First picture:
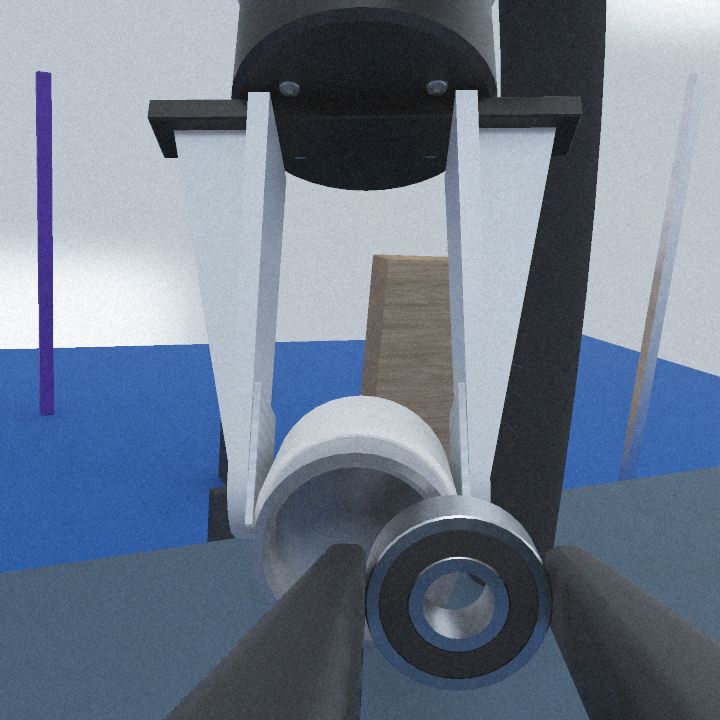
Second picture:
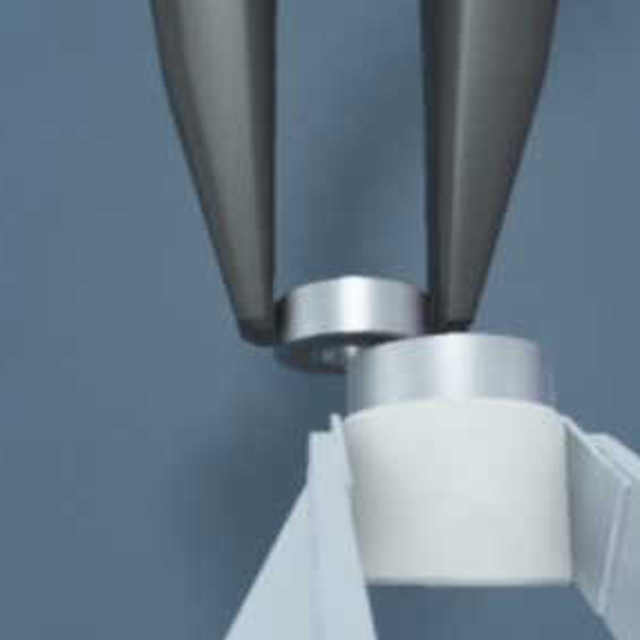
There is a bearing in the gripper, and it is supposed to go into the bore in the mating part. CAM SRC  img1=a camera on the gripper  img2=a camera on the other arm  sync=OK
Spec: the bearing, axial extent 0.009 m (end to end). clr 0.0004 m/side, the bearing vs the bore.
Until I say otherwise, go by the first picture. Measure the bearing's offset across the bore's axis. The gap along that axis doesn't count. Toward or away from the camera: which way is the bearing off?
Away from the camera

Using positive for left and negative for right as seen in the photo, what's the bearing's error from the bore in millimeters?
-16.1 mm
